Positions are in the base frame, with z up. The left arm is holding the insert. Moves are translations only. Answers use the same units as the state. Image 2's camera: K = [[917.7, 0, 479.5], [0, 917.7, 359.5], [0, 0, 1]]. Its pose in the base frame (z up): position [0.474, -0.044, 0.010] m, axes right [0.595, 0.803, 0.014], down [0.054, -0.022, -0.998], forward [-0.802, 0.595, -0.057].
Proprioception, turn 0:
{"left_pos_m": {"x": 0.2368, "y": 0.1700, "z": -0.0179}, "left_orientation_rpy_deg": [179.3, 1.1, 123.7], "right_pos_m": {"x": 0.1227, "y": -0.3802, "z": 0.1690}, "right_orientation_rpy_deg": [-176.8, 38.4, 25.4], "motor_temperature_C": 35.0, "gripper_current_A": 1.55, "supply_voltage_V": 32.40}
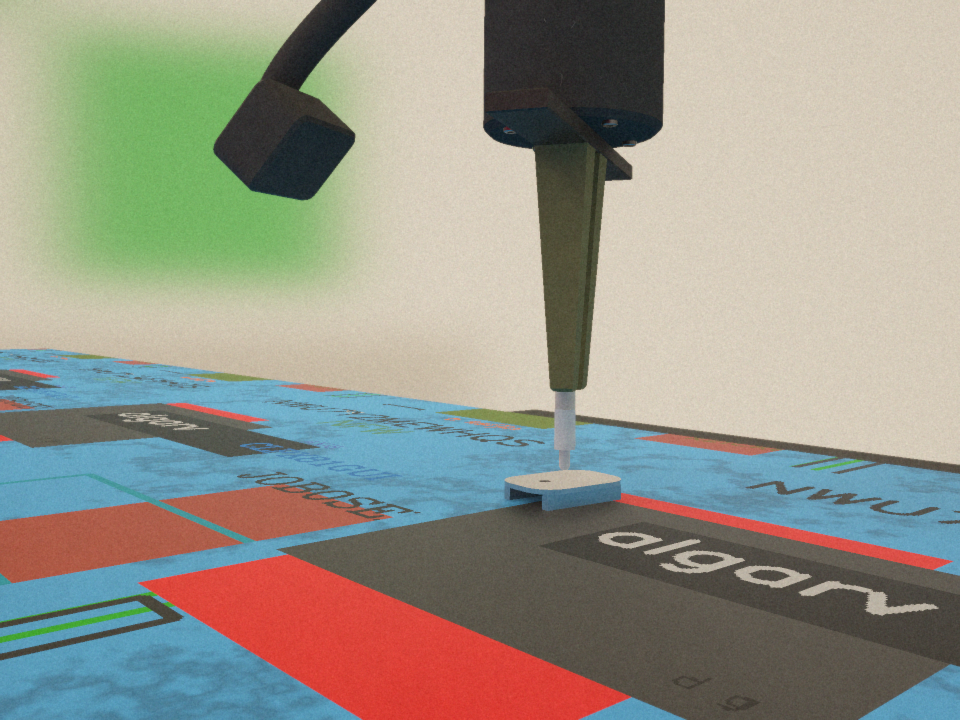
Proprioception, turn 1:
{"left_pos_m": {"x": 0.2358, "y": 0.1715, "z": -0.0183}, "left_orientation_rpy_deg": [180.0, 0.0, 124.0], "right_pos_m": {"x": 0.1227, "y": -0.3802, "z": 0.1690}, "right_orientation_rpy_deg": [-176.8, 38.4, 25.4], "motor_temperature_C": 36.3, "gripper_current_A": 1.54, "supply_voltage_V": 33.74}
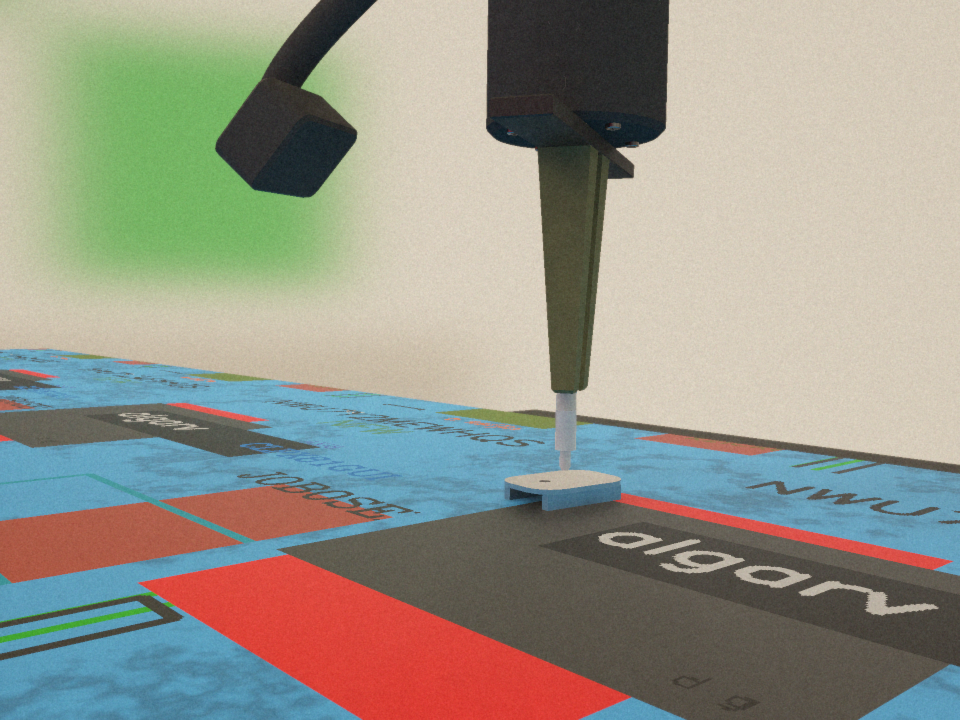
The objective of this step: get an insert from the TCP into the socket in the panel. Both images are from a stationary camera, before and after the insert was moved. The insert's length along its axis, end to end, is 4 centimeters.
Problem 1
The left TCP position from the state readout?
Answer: {"x": 0.2358, "y": 0.1715, "z": -0.0183}

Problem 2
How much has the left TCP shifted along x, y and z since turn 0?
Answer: {"x": -0.0010, "y": 0.0015, "z": -0.0004}
